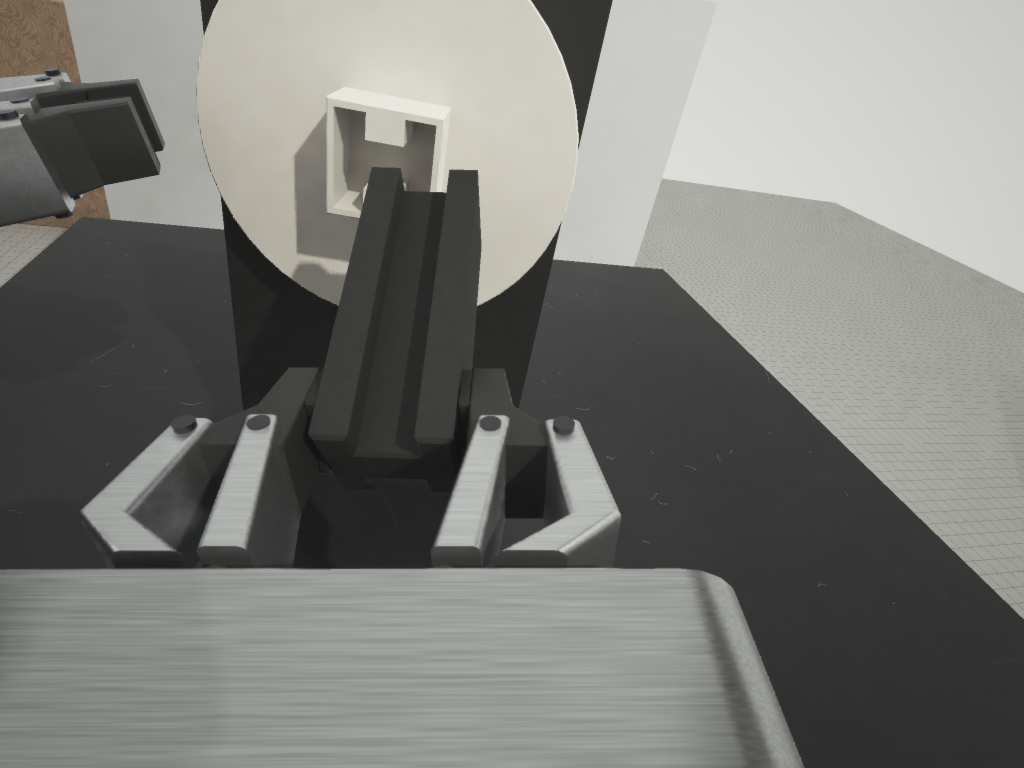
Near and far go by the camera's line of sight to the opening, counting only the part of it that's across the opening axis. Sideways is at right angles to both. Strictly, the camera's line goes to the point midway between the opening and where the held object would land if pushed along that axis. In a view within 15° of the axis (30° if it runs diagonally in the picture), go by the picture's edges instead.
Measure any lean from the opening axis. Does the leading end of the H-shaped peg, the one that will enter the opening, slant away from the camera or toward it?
toward
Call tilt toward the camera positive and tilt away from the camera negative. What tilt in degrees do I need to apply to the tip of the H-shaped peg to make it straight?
-22.7°
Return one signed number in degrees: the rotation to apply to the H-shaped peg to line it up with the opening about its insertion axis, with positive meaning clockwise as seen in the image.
9.3
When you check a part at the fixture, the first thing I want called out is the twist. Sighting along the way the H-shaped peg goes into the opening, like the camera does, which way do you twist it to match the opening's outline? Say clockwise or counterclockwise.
clockwise
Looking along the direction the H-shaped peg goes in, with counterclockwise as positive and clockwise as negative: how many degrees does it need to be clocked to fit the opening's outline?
-9.3°
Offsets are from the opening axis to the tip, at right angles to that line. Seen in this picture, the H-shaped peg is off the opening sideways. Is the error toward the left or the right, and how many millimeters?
Toward the right, 19.3 mm
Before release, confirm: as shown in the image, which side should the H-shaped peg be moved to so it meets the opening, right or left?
Left
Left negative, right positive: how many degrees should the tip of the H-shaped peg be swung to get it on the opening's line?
11.3°
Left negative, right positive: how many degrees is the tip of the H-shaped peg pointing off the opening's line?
-11.3°
